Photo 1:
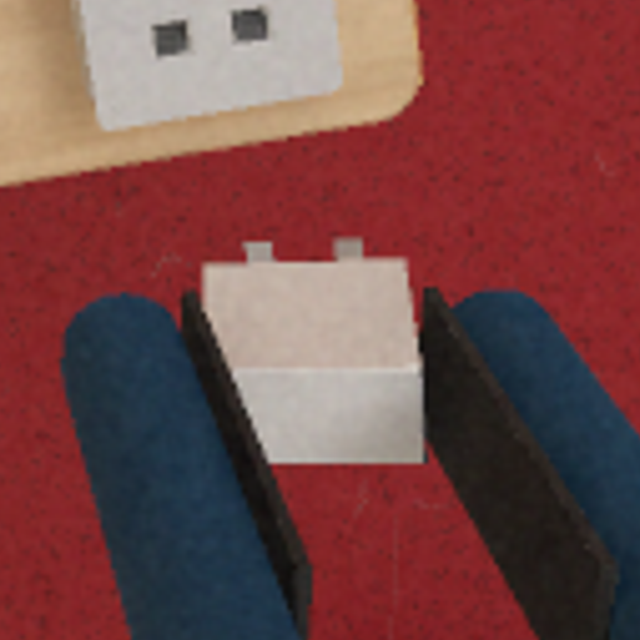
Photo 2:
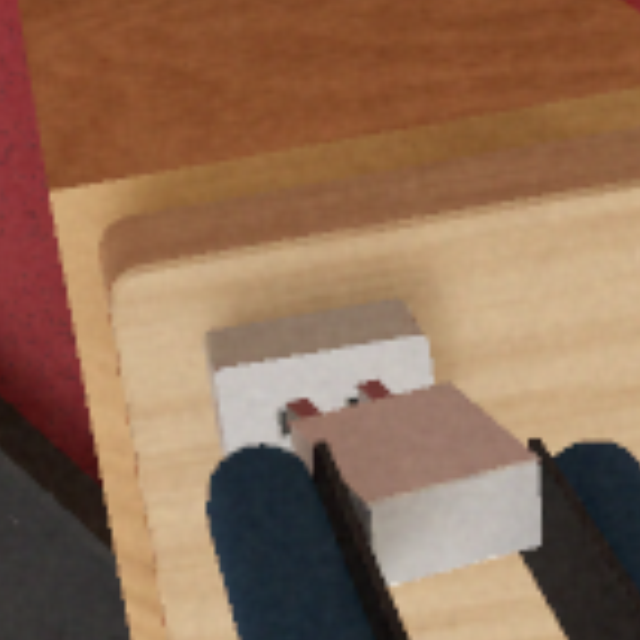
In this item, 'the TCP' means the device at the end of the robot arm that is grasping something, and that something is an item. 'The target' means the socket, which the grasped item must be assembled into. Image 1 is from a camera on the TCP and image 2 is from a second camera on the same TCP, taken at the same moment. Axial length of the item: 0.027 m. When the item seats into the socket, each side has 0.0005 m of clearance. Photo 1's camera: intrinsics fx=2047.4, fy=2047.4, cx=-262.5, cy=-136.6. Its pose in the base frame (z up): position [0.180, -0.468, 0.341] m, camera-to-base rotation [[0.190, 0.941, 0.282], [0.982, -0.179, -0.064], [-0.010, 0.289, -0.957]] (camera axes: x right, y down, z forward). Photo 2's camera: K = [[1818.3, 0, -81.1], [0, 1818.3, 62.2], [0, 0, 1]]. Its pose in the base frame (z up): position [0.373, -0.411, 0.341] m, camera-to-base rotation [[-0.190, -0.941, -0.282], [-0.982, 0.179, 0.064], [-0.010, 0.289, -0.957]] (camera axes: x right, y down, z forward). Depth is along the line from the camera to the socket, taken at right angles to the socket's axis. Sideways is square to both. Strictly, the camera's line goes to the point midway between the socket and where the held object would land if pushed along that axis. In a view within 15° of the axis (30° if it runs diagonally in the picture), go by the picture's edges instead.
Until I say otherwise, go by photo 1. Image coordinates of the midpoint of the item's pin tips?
[304, 252]
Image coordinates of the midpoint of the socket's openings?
[211, 34]
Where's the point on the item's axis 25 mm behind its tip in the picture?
[313, 404]
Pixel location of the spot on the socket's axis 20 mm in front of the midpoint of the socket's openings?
[257, 114]
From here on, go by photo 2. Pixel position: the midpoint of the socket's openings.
[329, 416]
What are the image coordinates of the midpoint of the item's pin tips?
[332, 401]
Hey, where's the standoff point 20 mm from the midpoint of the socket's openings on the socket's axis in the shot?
[367, 505]
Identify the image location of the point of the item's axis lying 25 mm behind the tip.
[447, 515]
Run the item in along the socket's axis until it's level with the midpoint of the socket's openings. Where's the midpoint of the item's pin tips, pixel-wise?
[294, 314]
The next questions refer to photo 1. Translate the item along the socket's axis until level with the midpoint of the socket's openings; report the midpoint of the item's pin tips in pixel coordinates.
[250, 154]
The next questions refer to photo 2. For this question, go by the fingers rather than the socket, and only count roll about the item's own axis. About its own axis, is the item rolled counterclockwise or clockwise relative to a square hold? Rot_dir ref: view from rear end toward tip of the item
Counterclockwise
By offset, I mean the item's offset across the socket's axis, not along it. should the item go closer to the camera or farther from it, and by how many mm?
farther from the camera, 14.0 mm
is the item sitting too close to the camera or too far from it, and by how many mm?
too close to the camera, 14.0 mm
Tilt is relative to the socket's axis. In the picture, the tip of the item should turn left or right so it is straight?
right
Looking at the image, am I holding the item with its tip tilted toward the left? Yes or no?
Yes
